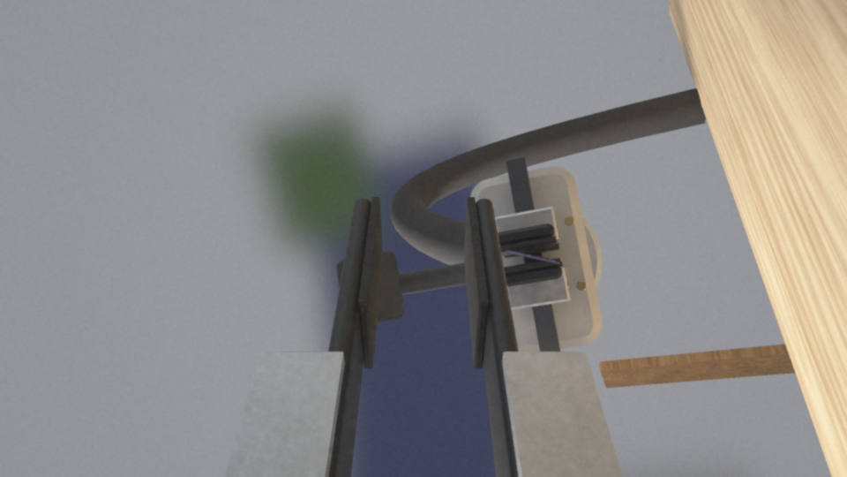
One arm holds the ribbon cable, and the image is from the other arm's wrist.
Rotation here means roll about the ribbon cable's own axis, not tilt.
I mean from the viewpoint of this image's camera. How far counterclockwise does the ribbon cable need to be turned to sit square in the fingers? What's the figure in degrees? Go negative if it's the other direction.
23
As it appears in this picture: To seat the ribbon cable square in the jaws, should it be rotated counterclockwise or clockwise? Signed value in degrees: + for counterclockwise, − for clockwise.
23
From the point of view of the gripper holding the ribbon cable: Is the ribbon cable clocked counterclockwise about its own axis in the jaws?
Yes
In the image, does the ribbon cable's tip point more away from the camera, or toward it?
Toward
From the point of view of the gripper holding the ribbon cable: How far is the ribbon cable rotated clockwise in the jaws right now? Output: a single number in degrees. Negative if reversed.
-23
